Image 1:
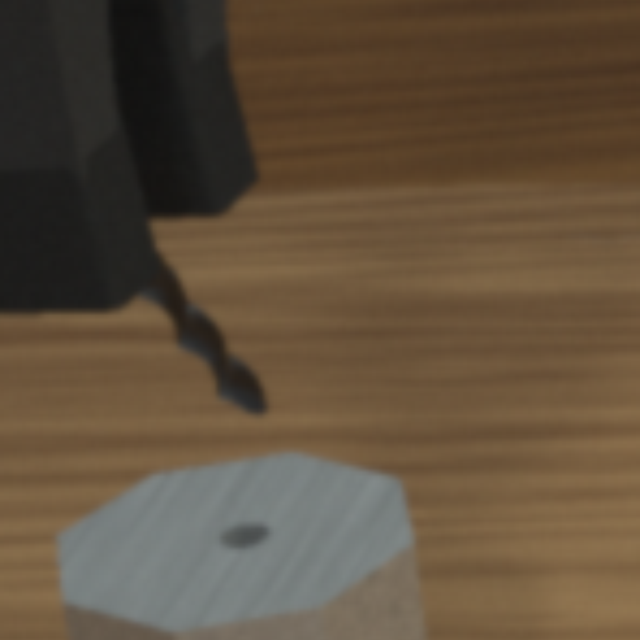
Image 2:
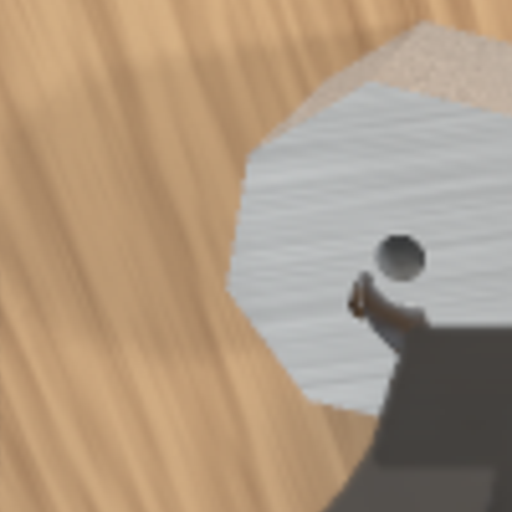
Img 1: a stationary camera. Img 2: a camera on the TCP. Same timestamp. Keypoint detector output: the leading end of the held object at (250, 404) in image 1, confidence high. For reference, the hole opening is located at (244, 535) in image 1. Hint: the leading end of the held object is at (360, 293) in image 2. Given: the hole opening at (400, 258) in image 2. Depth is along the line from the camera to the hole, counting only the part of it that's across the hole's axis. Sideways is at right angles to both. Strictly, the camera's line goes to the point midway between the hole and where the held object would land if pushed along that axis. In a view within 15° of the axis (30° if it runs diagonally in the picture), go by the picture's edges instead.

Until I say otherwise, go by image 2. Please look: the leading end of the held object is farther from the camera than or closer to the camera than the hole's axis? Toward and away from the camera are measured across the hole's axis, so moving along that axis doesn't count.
closer
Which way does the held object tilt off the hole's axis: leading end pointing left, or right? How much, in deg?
30° left
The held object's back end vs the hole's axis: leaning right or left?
right
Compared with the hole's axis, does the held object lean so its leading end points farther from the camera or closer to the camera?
farther
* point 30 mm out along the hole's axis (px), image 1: (210, 299)
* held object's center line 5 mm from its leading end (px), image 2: (382, 310)
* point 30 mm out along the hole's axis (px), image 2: (343, 376)
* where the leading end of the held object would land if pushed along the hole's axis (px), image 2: (390, 237)
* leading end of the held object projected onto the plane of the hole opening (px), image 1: (268, 533)
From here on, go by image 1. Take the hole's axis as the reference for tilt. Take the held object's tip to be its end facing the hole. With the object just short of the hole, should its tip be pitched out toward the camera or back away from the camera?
Out toward the camera
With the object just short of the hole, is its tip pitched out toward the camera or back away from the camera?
Back away from the camera
